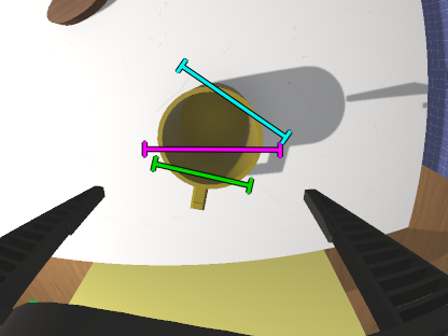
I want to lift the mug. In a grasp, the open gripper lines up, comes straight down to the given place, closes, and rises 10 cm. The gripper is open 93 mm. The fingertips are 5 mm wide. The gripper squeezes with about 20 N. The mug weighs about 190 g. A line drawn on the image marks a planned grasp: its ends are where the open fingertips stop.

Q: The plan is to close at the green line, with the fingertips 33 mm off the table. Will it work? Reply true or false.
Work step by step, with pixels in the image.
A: Open fingertips: (154, 163) and (250, 185)
Way in: clear.
The fingers overlap it by 36 mm from their tips.
Width at the pads: 11 mm
Once gripped, the pads press on it head-on.
Weight: about 190 g
Center of mass: (211, 133), 42 mm horizontally from the middle of where it's gripped
The pads can hold that.
Answer: true
